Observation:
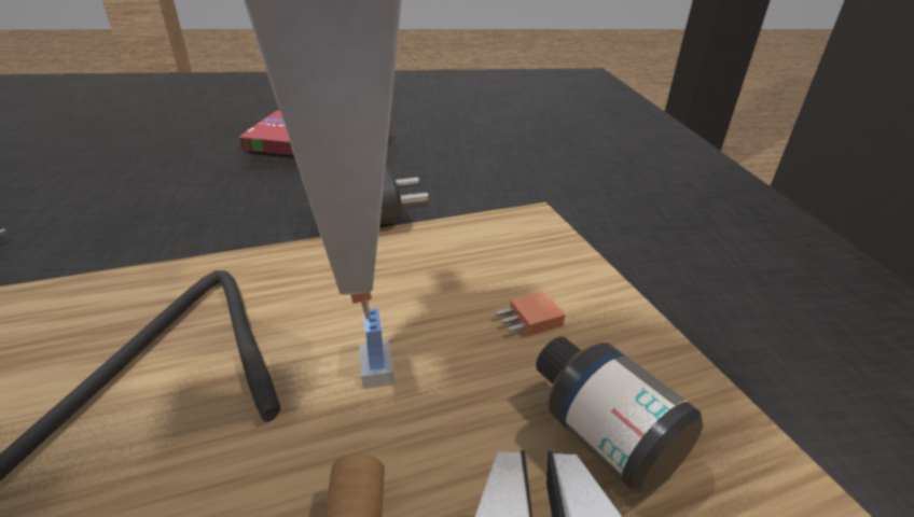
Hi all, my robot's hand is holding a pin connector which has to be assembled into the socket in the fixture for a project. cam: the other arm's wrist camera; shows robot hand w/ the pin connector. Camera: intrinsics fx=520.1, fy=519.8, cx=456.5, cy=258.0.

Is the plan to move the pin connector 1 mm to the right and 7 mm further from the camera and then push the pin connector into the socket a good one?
No. Tilt the pin connector's back end 9 degrees to the right, pivoting on its tip. Then make that move, and guide it straight in.
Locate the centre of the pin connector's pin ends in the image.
x=367, y=310
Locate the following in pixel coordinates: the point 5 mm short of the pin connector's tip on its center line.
x=363, y=297
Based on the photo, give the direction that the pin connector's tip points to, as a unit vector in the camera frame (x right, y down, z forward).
[0.17, 0.90, 0.41]
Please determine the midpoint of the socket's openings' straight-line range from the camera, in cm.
18.6 cm
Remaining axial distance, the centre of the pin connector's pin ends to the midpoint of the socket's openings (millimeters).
7 mm
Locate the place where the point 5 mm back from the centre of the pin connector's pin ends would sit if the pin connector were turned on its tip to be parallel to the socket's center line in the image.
x=366, y=297
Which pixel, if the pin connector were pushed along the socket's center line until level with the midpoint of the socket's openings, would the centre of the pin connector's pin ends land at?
x=369, y=330
